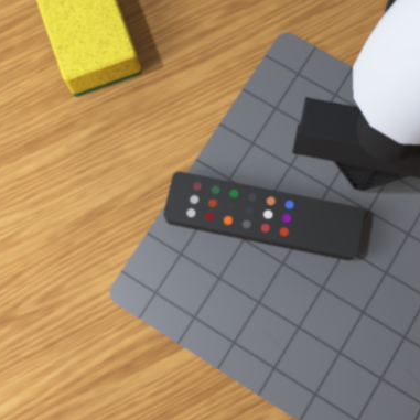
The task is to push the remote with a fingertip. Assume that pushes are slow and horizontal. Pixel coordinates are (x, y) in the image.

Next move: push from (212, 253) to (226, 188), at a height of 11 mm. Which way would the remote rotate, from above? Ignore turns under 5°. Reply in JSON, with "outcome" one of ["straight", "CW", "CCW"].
{"outcome": "CW"}
